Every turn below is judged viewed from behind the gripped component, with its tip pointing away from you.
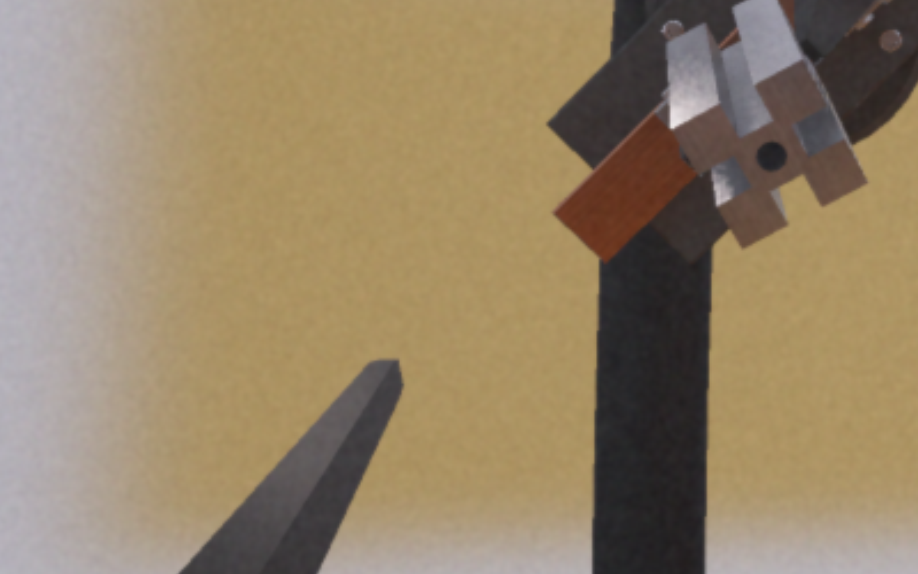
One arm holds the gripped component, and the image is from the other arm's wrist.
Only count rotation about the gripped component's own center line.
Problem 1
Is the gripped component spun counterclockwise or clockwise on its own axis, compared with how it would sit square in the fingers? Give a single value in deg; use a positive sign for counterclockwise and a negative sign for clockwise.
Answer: 17

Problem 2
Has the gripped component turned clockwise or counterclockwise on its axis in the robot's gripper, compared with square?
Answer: Counterclockwise
